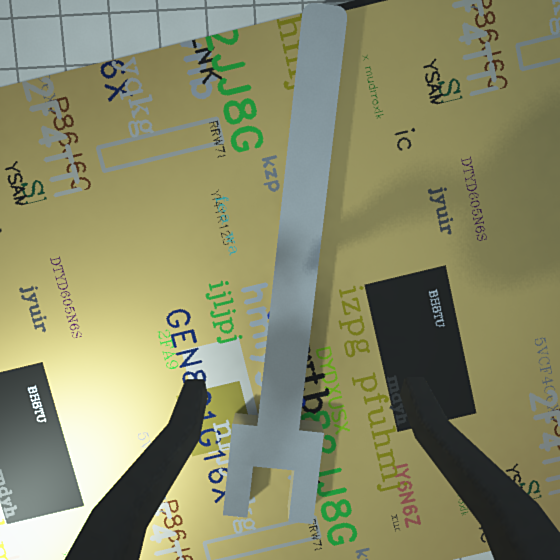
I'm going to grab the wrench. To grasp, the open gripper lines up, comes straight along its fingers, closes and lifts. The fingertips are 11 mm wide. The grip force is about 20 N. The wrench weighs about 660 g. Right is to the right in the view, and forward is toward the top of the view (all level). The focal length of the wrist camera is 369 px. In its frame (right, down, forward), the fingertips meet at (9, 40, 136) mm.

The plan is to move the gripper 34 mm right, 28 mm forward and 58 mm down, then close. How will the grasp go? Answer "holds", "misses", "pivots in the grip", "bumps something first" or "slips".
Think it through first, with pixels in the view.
Open fingertips: (291, 295) and (429, 294)
Their height above the table: 9 mm
Way in: a finger hits the wrench at (289, 312).
Answer: bumps something first

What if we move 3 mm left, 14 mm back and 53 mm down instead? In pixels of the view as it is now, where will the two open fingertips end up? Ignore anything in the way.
(220, 377) and (360, 376)
